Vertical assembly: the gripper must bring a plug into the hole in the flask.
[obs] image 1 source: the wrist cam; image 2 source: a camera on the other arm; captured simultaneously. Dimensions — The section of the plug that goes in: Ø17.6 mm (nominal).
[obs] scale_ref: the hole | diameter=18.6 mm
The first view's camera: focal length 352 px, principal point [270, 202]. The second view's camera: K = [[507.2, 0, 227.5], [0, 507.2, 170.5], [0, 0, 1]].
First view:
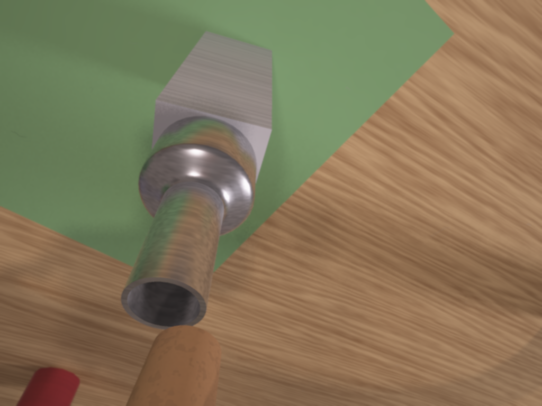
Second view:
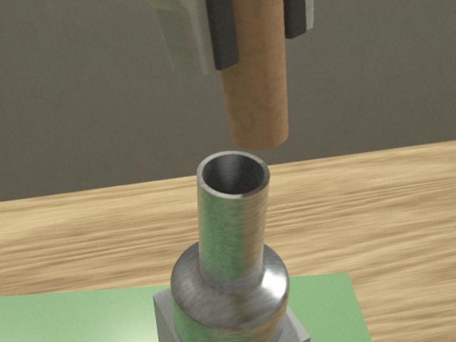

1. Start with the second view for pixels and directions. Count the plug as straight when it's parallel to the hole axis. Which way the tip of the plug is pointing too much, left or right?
It points too much to the right.

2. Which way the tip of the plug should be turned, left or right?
It should be turned to the left.

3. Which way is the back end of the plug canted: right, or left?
It's canted left.

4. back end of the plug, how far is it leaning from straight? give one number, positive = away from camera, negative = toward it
+8°

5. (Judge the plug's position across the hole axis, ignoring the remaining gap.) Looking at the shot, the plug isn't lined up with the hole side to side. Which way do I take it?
Left

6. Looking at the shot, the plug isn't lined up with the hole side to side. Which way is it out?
Right

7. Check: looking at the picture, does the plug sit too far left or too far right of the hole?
Too far right

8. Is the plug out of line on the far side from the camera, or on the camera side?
On the far side from the camera, 3.9 mm.
